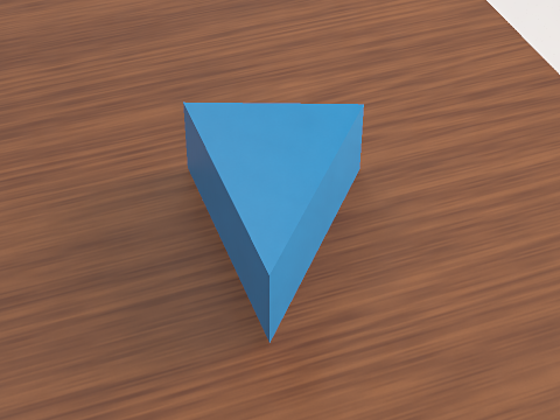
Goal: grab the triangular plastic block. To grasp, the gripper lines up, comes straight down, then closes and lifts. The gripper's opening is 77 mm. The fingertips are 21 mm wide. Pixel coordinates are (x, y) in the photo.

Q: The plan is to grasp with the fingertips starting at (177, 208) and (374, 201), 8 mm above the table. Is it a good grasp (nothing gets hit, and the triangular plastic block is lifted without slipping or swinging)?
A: Yes.
